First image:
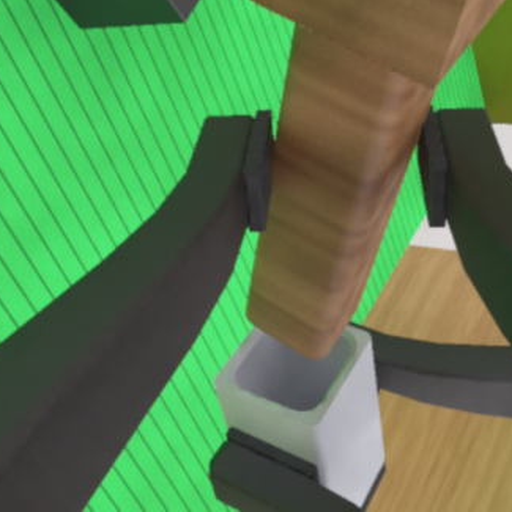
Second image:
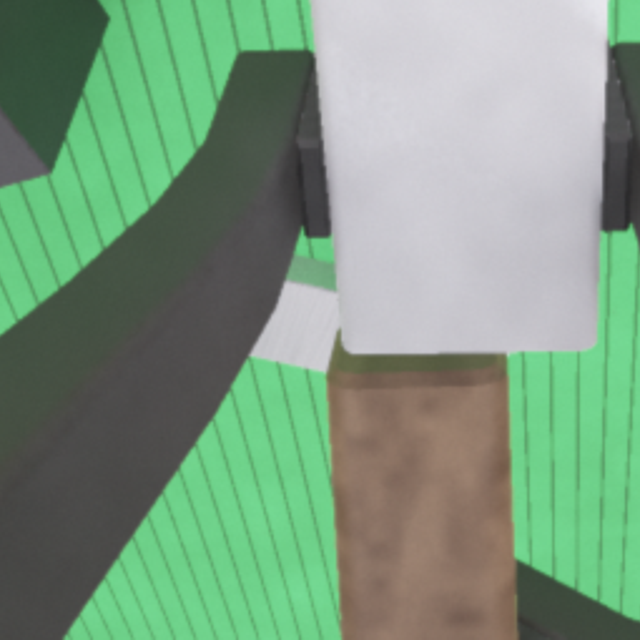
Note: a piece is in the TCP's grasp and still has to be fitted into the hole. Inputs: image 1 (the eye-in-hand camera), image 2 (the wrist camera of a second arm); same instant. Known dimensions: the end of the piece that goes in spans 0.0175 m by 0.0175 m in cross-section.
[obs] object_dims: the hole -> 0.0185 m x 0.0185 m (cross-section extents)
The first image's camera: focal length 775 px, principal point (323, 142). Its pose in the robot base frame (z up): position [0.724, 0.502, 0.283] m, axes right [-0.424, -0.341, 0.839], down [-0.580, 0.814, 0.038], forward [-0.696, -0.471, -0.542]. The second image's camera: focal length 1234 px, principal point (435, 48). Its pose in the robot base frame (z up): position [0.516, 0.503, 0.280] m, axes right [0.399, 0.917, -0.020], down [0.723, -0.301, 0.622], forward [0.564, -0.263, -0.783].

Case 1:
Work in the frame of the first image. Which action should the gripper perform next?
Tilt the piece's back end 14° left and 13° away from the camera, pivoting on its leading end. Move the piece 0.0034 m left and 0.0040 m toward the camera. Then guide it straight in.
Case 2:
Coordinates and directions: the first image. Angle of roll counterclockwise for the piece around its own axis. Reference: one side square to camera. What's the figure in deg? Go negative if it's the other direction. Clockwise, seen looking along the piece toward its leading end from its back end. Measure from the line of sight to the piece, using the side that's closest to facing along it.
-18
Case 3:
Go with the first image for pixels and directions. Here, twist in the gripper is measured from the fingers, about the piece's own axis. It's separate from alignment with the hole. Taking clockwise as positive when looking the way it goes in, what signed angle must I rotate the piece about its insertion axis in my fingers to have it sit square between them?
-29°
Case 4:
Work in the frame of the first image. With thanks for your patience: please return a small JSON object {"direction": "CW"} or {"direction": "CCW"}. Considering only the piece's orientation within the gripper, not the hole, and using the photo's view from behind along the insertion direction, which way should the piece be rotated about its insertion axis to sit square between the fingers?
{"direction": "CCW"}
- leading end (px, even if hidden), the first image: (302, 310)
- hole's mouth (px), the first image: (293, 358)
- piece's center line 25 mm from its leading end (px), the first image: (324, 227)
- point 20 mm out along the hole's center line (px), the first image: (277, 284)
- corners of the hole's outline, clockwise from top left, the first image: (277, 310), (358, 338), (311, 414), (225, 379)
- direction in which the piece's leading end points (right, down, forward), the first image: [-0.17, 0.70, 0.69]
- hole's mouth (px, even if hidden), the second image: (468, 271)
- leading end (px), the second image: (418, 339)
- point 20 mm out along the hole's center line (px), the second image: (473, 425)
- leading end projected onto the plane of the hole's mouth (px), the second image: (414, 273)
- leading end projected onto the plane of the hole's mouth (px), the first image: (307, 339)
